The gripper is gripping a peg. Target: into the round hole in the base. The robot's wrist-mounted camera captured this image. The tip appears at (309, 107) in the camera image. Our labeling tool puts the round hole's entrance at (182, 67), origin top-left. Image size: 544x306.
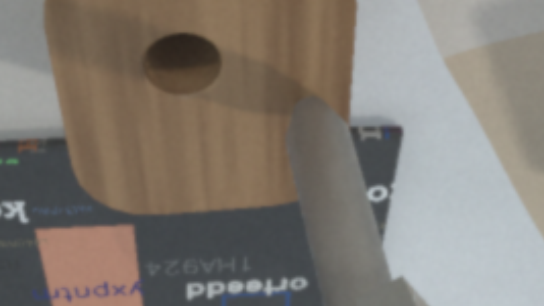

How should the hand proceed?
Tilt the peg's rear end 4° to the left and 6° toward the viewer, pivoting on its tip. Move the peg 13.5 mm to the left and 7.6 mm toward the viewer. Then slide it straight in.
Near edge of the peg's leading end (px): (309, 96)
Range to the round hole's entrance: 10.2 cm
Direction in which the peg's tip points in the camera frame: [-0.23, -0.79, 0.57]

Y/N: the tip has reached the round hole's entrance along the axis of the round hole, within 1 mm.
Yes
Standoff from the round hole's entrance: 0.4 mm
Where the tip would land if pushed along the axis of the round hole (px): (309, 105)
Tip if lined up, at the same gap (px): (182, 69)
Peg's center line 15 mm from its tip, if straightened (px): (327, 204)
